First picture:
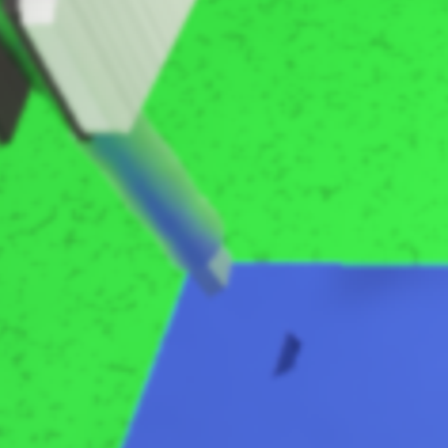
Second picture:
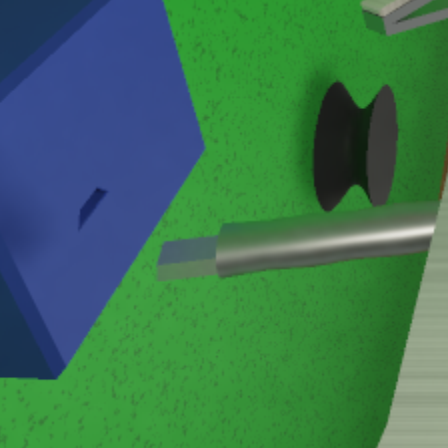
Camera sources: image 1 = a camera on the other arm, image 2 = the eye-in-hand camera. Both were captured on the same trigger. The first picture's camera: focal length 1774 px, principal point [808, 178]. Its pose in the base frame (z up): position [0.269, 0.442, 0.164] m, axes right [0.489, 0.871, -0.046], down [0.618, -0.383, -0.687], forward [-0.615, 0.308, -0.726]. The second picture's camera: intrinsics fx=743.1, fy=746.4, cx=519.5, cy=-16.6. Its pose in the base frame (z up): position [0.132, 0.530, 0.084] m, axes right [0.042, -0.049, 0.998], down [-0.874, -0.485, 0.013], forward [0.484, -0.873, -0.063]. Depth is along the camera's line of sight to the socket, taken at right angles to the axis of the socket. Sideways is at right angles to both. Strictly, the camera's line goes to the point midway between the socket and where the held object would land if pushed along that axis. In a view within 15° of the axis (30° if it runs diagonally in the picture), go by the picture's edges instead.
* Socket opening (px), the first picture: [288, 354]
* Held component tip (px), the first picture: [221, 273]
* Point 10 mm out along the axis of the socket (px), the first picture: [260, 287]
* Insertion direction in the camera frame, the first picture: [0.05, 0.69, 0.73]
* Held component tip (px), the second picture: [161, 257]
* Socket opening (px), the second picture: [91, 204]
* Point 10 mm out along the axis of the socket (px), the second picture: [175, 207]
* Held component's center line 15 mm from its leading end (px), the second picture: [295, 241]
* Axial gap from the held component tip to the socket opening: 8.5 mm
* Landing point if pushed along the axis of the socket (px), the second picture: [90, 255]
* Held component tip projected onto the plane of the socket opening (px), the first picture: [246, 329]
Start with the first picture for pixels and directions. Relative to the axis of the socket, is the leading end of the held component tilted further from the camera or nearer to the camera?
Further
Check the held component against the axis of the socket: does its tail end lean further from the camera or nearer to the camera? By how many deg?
Nearer, 10°
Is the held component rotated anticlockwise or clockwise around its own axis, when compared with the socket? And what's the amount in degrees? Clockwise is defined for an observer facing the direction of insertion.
Anticlockwise, 2°
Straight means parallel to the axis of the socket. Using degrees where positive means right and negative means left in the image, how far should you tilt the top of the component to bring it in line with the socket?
7°
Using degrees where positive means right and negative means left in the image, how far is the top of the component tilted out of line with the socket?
-7°
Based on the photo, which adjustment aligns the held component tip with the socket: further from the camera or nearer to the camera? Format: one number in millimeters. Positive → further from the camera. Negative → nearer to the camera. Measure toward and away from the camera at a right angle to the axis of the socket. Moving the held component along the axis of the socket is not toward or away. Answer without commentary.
-5.1
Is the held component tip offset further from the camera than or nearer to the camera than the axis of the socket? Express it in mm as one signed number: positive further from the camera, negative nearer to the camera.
5.1
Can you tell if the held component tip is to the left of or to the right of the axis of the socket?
Left
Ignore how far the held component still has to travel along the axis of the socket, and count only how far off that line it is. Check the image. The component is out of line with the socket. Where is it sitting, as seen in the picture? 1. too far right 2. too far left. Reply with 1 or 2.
2
